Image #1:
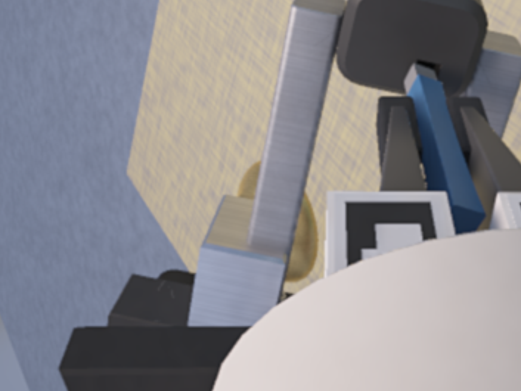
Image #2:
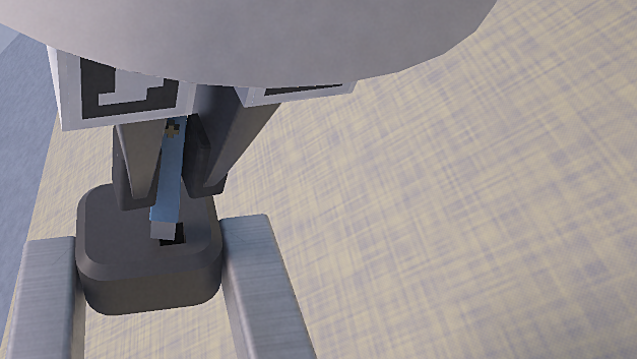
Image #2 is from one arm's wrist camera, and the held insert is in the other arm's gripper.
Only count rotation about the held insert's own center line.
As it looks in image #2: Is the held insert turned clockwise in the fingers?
yes

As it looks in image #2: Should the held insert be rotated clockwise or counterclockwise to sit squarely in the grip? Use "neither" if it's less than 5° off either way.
counterclockwise
